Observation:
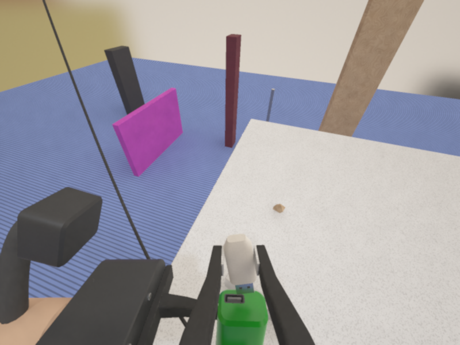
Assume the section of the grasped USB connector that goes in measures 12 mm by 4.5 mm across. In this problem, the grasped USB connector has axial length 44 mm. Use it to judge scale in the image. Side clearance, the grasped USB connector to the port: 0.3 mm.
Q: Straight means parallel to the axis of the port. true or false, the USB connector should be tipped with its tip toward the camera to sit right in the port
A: true
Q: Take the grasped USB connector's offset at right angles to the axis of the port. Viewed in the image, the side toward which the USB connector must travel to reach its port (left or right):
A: Left
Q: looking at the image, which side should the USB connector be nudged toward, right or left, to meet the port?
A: left
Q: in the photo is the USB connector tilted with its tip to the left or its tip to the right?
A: right
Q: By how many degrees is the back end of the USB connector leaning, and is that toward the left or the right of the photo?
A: 12°, toward the left.
